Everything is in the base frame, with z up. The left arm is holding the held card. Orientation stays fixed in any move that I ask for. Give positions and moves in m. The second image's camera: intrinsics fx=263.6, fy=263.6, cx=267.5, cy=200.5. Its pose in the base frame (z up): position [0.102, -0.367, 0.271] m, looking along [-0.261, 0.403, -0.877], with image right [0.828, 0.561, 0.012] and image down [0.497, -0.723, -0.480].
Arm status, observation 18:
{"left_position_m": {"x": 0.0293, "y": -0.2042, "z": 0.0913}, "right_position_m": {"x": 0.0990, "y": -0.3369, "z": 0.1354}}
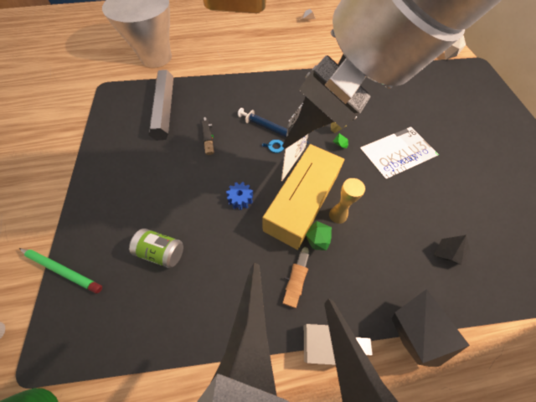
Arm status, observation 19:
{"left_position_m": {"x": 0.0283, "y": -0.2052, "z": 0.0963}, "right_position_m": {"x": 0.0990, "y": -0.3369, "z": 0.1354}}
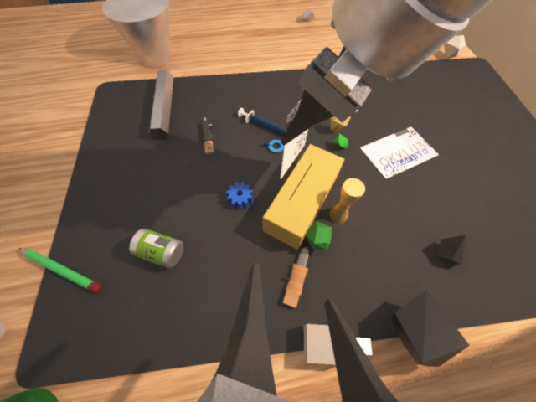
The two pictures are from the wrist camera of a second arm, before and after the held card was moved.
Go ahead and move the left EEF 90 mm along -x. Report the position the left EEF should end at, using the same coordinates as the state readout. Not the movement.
{"x": -0.0617, "y": -0.2052, "z": 0.0963}
